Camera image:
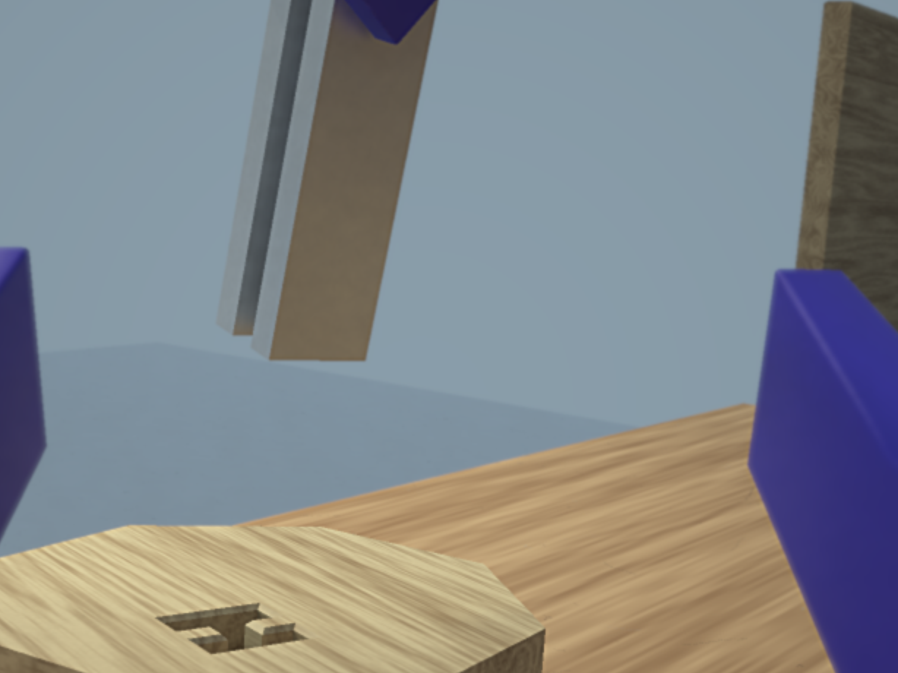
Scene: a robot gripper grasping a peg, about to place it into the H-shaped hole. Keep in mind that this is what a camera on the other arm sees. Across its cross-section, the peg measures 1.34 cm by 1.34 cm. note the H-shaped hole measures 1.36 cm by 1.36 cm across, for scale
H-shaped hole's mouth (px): [237, 627]
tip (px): [290, 342]
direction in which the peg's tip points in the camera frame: [-0.20, 0.94, 0.29]
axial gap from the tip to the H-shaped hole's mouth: 3.50 cm
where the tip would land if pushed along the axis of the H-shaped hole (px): [275, 622]

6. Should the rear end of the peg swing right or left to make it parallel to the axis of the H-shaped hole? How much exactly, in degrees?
7° left

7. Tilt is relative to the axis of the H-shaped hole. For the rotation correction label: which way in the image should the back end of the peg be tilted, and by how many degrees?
Left, 7°

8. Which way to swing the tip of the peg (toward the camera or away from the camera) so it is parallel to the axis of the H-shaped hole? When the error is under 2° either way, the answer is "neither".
toward

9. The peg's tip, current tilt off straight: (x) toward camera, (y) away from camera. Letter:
y

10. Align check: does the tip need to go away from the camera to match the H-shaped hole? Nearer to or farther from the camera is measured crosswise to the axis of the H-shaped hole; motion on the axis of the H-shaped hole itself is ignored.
no

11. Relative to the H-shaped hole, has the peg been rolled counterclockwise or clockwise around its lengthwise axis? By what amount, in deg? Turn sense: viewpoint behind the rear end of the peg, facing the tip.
0°

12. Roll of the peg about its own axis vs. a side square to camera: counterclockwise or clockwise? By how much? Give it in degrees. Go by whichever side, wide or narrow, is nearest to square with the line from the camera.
33° counterclockwise
